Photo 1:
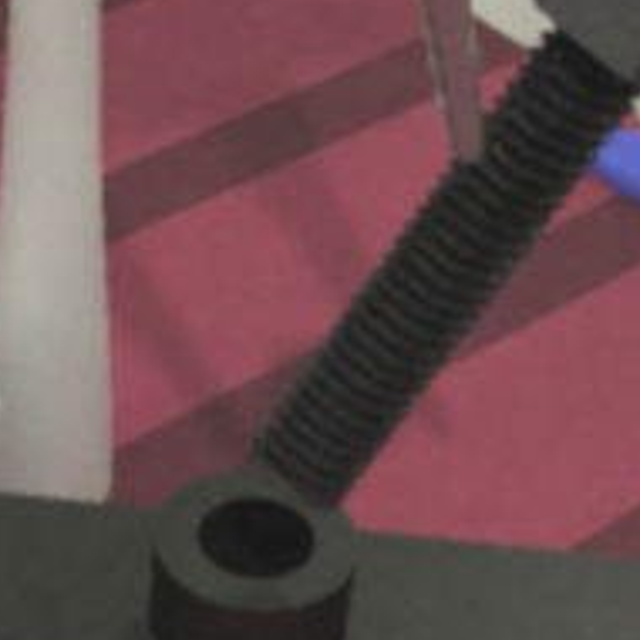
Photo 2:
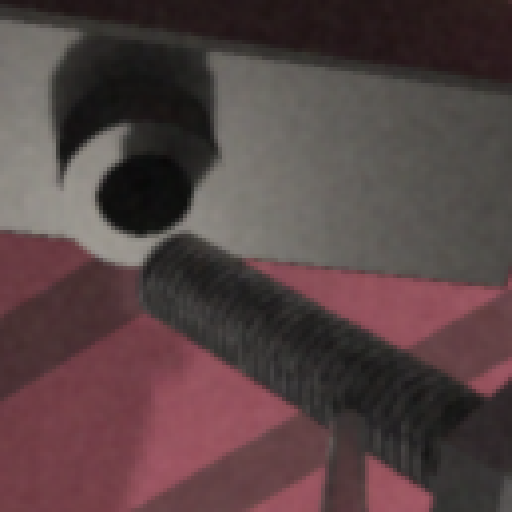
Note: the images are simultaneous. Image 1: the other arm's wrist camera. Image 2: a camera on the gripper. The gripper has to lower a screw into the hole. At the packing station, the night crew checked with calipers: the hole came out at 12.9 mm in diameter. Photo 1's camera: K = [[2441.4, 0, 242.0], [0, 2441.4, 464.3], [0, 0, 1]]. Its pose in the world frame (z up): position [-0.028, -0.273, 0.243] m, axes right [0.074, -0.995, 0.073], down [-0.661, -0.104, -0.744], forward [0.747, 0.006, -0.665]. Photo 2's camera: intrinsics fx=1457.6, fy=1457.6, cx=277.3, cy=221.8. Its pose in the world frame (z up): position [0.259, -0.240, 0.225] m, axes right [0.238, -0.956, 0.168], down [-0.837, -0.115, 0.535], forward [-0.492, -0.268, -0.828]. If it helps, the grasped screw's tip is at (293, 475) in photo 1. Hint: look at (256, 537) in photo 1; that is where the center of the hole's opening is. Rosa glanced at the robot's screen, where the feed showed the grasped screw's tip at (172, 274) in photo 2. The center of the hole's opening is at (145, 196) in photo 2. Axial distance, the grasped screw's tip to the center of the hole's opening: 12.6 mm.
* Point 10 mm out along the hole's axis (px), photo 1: (263, 468)
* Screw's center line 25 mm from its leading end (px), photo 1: (429, 289)
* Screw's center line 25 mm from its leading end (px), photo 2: (301, 351)
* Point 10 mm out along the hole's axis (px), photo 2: (152, 237)
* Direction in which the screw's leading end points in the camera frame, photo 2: [-0.63, -0.32, 0.70]
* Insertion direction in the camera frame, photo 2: [-0.17, -0.53, 0.83]
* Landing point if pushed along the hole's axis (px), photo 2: (162, 221)
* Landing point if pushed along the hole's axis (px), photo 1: (282, 562)

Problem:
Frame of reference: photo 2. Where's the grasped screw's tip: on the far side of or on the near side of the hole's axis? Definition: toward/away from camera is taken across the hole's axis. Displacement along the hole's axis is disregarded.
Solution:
Far side

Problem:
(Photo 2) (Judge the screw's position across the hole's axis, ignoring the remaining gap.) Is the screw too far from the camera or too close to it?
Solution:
Too far from the camera, by 4 mm.

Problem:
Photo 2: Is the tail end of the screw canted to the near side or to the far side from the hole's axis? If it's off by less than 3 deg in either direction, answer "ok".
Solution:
Near side

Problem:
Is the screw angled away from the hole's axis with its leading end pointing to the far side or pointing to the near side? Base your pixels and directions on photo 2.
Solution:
Far side

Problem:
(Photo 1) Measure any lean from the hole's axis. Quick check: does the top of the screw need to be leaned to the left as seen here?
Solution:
Yes.
